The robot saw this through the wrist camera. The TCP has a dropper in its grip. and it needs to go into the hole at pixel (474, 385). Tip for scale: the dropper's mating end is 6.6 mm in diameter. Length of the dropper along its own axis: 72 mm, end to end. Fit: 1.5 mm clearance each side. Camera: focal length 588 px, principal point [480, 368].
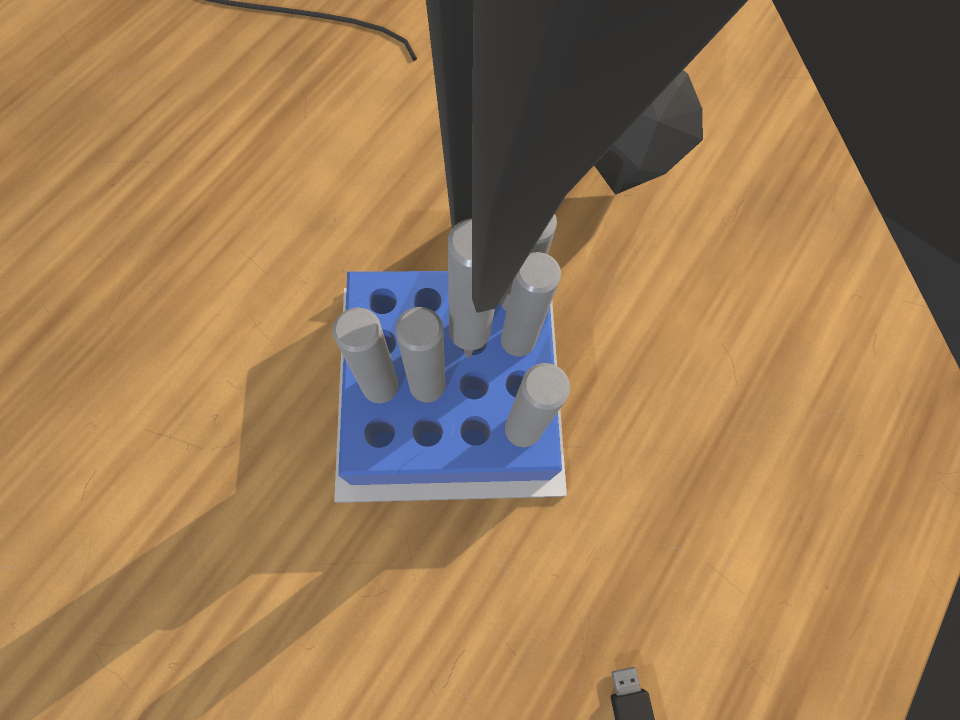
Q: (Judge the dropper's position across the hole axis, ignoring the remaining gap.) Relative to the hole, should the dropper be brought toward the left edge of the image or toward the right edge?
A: It should be brought toward the right edge.

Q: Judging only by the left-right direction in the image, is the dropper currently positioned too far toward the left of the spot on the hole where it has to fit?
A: Yes

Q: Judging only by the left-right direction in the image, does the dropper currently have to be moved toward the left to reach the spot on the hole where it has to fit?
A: No

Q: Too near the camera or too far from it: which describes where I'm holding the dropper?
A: Too far from it.

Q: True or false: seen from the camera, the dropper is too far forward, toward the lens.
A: False

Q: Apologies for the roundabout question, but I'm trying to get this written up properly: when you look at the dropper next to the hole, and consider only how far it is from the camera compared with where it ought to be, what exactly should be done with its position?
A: Move it closer to the camera
